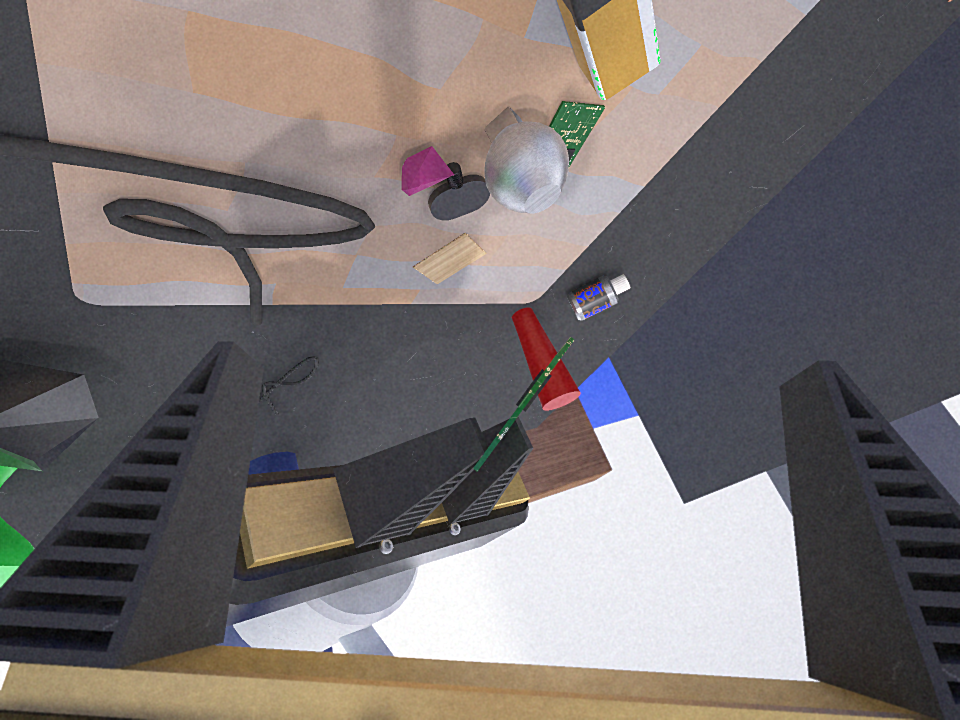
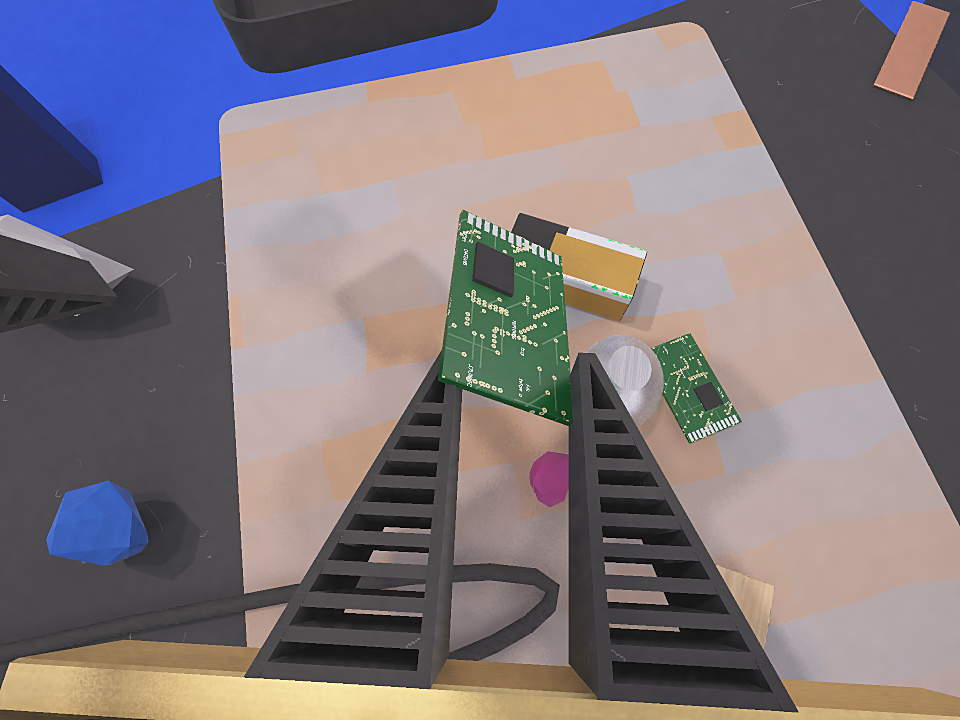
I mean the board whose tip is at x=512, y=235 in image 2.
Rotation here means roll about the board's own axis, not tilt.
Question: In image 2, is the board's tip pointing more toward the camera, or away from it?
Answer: away
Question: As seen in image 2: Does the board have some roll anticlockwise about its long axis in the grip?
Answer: no
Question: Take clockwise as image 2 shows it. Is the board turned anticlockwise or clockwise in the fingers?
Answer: clockwise
